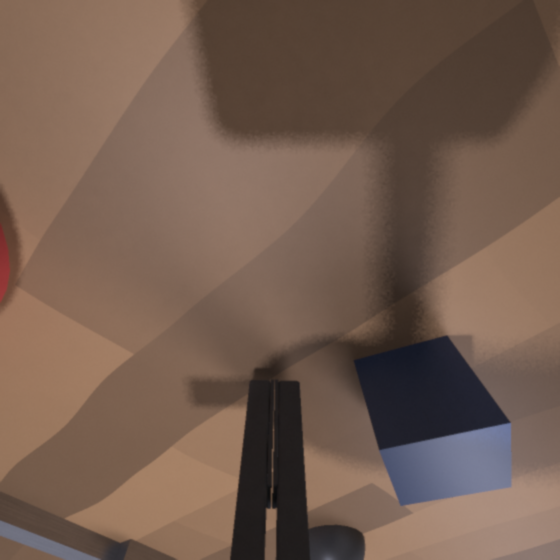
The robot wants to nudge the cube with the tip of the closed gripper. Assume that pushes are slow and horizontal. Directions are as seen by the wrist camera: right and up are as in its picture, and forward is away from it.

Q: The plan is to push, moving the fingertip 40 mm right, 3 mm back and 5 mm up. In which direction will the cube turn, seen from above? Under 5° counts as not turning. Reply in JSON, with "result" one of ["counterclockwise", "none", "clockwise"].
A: {"result": "clockwise"}
